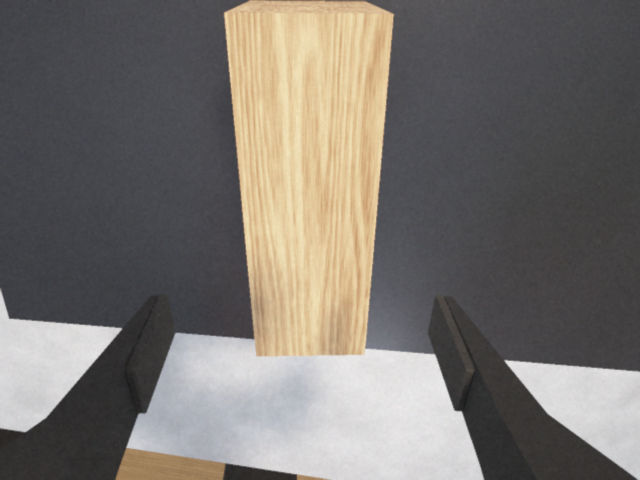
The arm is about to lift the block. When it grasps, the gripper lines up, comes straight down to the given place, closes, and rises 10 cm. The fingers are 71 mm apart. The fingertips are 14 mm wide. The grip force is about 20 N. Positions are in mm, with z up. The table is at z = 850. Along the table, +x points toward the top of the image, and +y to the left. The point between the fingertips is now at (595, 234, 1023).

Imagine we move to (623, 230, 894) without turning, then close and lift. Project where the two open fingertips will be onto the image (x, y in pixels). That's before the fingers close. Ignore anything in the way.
(238, 95) and (383, 98)

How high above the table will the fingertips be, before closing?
44 mm

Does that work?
Yes.

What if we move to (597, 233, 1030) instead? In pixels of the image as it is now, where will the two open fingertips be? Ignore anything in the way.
(167, 324) and (442, 324)

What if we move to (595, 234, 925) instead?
(227, 173) and (379, 175)

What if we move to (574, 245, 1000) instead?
(168, 314) and (375, 315)

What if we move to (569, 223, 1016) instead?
(226, 361) and (449, 360)
